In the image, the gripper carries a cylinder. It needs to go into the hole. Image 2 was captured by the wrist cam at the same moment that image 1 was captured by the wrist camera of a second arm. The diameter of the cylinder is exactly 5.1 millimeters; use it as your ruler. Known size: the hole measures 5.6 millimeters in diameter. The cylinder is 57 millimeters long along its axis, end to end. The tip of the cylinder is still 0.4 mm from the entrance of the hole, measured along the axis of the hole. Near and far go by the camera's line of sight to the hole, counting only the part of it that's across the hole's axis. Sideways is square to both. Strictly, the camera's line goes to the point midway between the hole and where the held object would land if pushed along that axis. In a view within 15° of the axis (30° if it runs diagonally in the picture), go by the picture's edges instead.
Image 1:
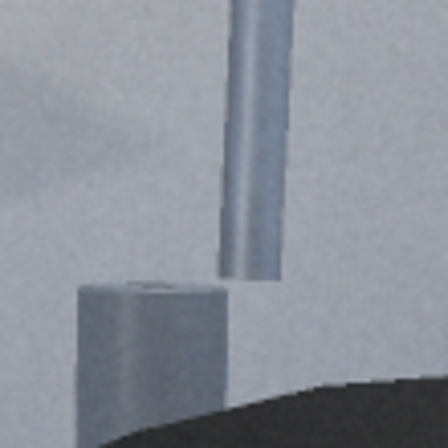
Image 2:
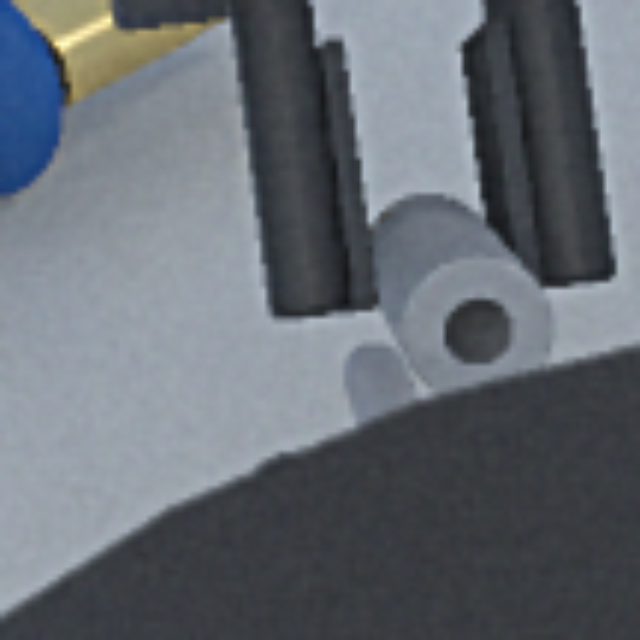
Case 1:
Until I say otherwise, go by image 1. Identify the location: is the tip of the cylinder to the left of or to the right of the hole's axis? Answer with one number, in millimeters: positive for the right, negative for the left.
7.9
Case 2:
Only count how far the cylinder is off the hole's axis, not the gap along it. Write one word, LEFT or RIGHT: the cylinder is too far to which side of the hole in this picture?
RIGHT
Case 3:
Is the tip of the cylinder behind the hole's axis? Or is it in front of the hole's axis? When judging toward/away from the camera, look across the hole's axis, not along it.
behind
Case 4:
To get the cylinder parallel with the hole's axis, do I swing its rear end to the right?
no
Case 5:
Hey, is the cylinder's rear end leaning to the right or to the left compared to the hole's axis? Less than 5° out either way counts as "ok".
ok
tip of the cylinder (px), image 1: (248, 279)
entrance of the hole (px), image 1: (151, 285)
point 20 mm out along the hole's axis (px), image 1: (153, 40)
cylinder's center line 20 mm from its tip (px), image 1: (260, 38)
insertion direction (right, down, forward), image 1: [0.00, 1.00, 0.04]
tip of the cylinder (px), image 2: (374, 373)
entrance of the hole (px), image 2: (478, 331)
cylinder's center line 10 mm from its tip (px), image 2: (386, 405)
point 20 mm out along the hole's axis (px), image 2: (526, 401)
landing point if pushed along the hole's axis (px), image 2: (374, 371)
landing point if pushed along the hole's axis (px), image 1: (248, 284)
